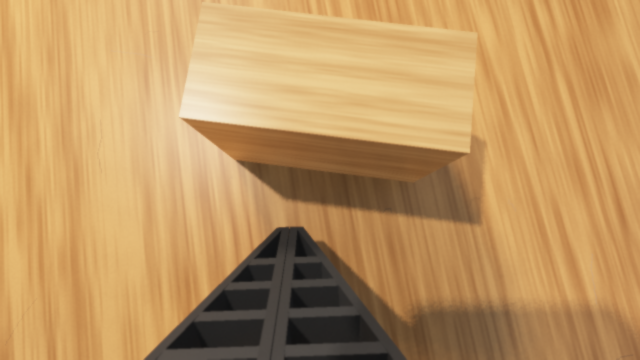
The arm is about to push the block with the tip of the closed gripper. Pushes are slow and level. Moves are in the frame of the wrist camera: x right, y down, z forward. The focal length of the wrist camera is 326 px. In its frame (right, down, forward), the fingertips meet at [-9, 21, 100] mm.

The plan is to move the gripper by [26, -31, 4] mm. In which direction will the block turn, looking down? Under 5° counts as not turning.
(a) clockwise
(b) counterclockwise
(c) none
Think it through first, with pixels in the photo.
The push goes from [292, 249] to [373, 151].
In the photo, it goes mostly up.
The center of mass is at [328, 110]. Projected to the push's height, it's at [328, 124].
The push's line passes right of the center of mass.
Pushing up, right of the center of mass, turns it counterclockwise.
Answer: b

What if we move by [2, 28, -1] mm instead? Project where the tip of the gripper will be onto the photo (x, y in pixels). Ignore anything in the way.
[298, 340]

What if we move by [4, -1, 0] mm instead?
[304, 246]

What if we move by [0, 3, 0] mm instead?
[292, 260]

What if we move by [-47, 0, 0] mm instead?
[139, 249]
